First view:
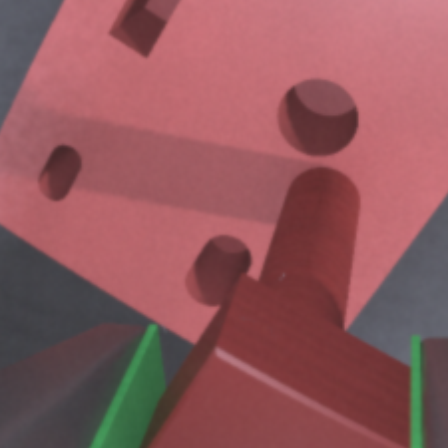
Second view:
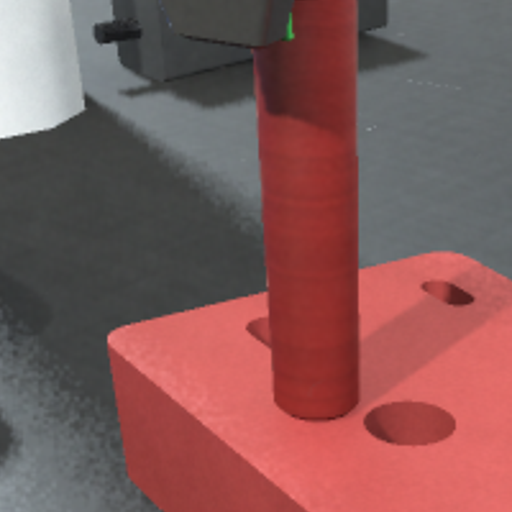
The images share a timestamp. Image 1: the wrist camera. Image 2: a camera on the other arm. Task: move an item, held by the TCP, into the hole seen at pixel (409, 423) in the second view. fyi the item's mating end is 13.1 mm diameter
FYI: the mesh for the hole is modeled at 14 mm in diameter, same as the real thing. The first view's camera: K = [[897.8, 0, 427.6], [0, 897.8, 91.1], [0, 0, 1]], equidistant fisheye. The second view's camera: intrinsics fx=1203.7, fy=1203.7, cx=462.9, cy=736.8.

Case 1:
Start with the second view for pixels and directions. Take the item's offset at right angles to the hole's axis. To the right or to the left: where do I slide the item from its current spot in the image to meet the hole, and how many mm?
To the right, 14 mm
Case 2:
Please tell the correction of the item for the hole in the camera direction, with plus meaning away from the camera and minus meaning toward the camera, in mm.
-5 mm
